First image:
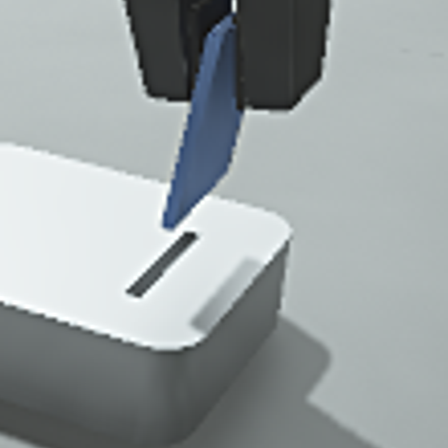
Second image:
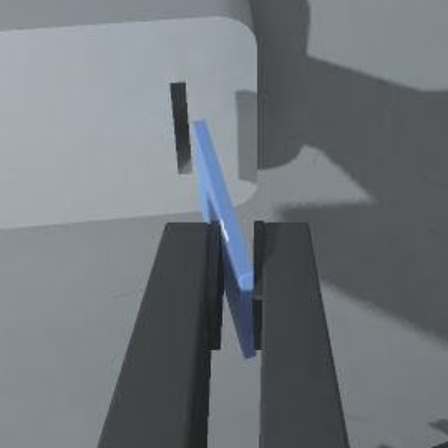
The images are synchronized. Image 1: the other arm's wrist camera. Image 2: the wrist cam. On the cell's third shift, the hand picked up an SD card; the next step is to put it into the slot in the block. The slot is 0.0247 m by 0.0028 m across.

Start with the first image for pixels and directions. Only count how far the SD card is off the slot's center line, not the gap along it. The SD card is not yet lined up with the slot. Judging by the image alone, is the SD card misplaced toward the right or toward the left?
Toward the right
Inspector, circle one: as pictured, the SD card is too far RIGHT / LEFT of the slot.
Right
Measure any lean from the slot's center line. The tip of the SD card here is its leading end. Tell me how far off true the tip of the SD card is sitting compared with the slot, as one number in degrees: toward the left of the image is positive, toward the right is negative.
8°
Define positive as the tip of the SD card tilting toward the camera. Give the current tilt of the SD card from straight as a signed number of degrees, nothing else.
-3
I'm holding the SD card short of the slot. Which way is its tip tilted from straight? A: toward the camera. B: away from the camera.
B
